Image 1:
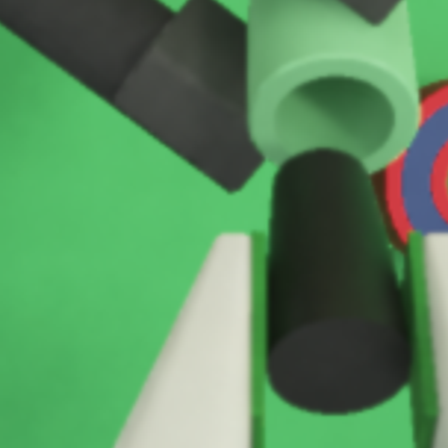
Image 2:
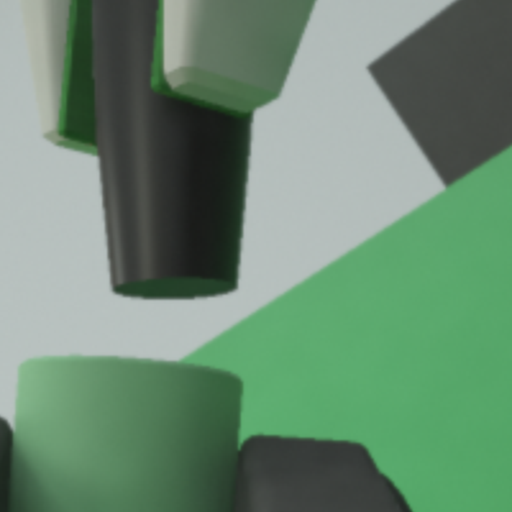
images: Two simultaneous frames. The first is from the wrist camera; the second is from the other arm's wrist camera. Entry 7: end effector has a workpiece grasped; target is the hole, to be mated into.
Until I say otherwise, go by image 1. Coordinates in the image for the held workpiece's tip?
(320, 185)
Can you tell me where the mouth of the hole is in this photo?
(333, 122)
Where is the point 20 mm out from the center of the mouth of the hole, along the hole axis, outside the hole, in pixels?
(342, 270)
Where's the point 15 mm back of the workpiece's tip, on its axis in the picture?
(332, 293)
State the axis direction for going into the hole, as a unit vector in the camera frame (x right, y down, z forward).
[-0.01, -0.75, 0.66]
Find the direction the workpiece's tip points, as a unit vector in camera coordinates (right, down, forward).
[-0.04, -0.70, 0.71]
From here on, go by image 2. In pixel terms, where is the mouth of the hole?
(130, 370)
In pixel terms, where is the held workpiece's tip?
(174, 289)
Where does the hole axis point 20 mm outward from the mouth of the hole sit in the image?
(150, 118)
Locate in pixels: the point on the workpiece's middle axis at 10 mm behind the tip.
(173, 162)
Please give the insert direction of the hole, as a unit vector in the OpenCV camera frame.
[-0.08, 1.00, -0.01]
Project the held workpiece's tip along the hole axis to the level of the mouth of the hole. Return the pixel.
(167, 373)
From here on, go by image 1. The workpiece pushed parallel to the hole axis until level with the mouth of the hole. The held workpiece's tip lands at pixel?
(318, 140)
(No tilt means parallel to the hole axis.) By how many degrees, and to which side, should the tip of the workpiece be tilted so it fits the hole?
2° to the right
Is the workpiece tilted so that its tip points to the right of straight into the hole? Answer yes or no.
no
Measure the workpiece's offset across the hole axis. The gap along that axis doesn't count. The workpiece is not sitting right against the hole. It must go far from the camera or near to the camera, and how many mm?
Near to the camera, by 2.4 mm.
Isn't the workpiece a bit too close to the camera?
No
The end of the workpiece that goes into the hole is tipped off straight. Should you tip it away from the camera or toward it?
toward
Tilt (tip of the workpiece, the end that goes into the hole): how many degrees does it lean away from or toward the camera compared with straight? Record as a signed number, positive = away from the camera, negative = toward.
4°
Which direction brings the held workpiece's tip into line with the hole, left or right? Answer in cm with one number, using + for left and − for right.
-0.17
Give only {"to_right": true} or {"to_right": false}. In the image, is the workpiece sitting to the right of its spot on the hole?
{"to_right": false}
